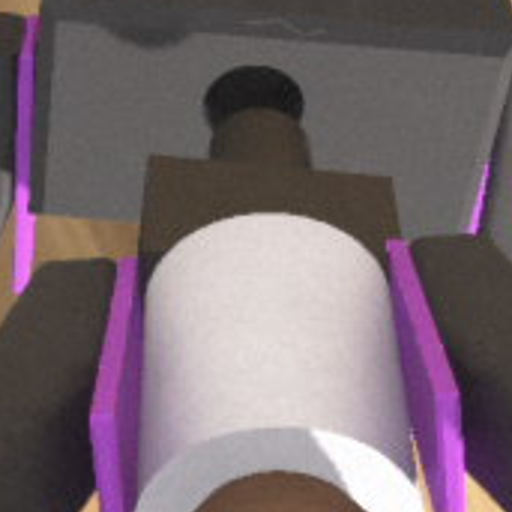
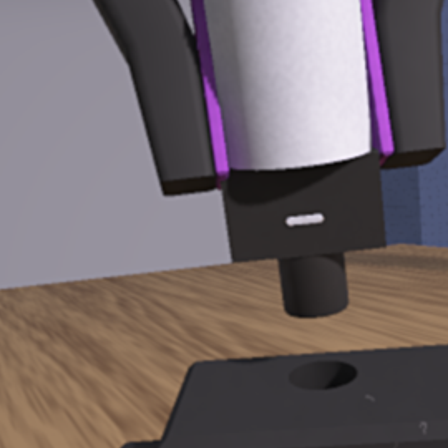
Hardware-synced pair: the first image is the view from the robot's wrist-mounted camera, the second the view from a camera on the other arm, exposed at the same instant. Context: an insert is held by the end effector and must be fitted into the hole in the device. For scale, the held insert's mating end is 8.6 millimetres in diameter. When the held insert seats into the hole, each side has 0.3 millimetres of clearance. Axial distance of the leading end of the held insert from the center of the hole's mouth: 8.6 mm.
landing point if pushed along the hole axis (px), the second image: [321, 368]

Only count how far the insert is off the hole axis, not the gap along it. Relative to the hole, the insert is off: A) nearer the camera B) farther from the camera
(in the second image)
B

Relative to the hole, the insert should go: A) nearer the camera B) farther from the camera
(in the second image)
A
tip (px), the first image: [259, 148]
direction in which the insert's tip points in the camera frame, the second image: [0.12, 0.94, 0.31]
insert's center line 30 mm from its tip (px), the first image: [272, 412]
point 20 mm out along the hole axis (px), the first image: [265, 259]
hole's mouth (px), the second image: [322, 374]
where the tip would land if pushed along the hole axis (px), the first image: [254, 88]
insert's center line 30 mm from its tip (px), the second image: [289, 70]
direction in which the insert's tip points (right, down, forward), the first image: [0.03, -0.53, 0.84]
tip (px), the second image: [316, 308]

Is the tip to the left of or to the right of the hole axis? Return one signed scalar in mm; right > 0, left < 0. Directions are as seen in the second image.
-0.1
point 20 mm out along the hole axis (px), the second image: [309, 227]

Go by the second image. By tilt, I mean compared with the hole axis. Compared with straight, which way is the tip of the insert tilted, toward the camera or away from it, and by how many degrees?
Toward the camera, 2°

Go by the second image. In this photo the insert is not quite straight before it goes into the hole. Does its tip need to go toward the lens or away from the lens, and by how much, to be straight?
Away from the lens, 2°

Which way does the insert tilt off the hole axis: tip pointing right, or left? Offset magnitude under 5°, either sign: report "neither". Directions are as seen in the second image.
neither
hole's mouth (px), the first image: [253, 106]

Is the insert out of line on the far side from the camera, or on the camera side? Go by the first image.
On the camera side, 2.1 mm.

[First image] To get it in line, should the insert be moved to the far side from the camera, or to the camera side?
To the far side from the camera, 2.1 mm.
